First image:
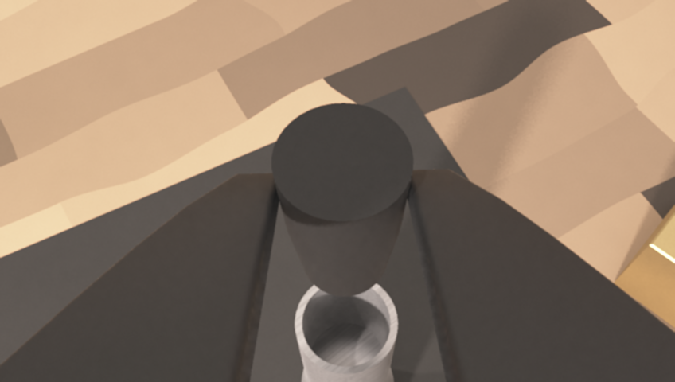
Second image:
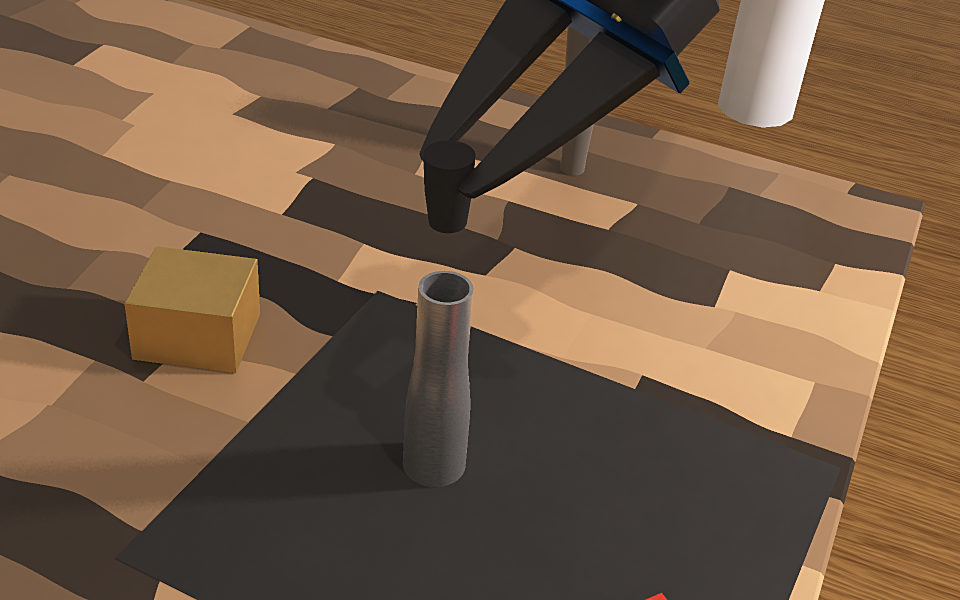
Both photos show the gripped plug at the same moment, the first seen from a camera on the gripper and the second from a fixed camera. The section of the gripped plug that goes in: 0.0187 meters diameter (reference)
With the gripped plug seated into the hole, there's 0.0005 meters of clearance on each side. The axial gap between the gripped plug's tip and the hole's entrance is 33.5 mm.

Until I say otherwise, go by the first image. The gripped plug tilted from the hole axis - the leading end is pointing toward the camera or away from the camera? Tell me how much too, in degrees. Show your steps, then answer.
If it were straight, the gripped plug would be seen about 23° from end-on
It's seen about 26° from end-on
Its rear end leans 26 - 23 = 3° away from the camera, so its leading end points toward the camera
So: toward, 3°

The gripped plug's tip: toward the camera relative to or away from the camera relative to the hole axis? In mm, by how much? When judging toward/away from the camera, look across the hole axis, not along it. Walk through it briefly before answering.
The first image: leading end at (344, 257), hole at (346, 322)
The second image: leading end at (447, 221), hole at (445, 287)
Let g be the gap along the axis, d the offset away from the first image's camera, and s the offset to the right in the first image
s ≈ -0.1 mm
In the first image it looks 11.5 mm out along the axis: 0.3 g + 0.95 d = 11.5
In the second image it looks 25.9 mm out along the axis: 0.79 g - 0.38 d + 0.48 s = 25.9
Solving: g = 33.6 mm, d = 1.5 mm
So: away, 1.5 mm

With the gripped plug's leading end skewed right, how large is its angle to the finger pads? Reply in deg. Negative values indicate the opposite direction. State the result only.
0
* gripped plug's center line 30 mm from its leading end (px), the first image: (342, 165)
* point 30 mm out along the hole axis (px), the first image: (345, 271)
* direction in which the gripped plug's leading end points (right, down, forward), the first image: [0.02, 0.52, 0.86]
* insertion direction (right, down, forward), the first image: [0.02, 0.48, 0.88]
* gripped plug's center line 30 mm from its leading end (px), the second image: (449, 158)
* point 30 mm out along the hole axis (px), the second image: (449, 228)
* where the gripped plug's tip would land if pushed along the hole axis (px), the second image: (443, 288)
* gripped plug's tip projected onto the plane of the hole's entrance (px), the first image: (345, 316)
